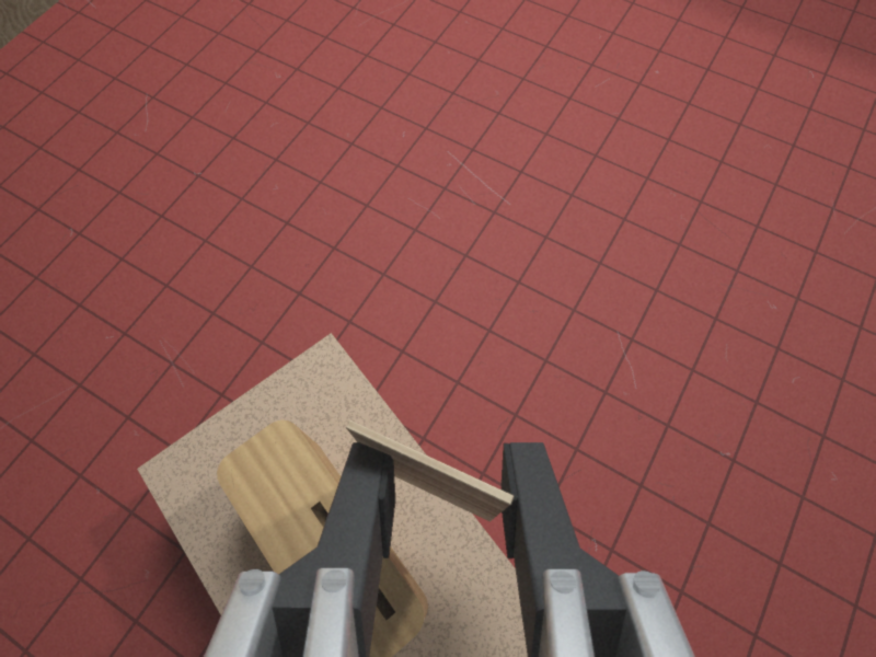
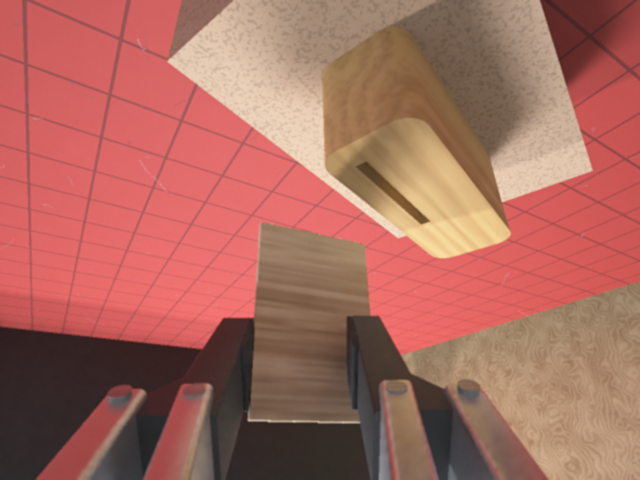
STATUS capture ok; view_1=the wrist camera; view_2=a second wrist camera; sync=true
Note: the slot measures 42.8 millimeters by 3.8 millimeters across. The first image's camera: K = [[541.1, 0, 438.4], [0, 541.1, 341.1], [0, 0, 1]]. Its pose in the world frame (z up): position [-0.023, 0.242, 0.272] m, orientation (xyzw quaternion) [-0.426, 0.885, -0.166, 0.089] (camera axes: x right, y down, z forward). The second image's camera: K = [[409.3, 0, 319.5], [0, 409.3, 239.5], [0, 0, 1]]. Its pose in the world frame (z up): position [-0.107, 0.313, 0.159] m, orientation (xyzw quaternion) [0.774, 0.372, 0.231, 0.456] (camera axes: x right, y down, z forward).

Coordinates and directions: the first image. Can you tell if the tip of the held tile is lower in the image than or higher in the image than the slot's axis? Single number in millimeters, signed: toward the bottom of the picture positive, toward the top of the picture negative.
-21
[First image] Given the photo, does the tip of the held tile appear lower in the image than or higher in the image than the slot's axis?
higher
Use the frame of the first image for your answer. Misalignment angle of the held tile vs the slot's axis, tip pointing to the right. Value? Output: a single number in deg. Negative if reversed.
0
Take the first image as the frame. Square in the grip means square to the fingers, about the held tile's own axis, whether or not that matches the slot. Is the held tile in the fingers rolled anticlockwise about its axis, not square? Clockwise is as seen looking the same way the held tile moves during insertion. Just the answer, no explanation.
no
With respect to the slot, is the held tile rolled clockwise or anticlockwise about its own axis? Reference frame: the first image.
anticlockwise
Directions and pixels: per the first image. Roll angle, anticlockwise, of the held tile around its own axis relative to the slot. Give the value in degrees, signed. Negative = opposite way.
27
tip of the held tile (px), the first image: [434, 491]
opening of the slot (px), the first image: [351, 558]
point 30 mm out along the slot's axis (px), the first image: [333, 558]
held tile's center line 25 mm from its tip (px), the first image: [432, 482]
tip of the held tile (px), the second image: [314, 234]
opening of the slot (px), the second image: [397, 196]
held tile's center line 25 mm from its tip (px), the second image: [315, 299]
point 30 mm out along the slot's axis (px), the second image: [408, 283]
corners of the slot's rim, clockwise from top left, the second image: [355, 166], [366, 161], [430, 221], [421, 224]
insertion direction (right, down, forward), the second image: [-0.02, -0.88, 0.48]
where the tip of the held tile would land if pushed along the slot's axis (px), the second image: [314, 229]
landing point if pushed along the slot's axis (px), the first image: [434, 492]
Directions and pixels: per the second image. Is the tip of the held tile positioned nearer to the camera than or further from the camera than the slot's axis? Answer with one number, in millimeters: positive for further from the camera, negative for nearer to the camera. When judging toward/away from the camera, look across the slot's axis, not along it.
17
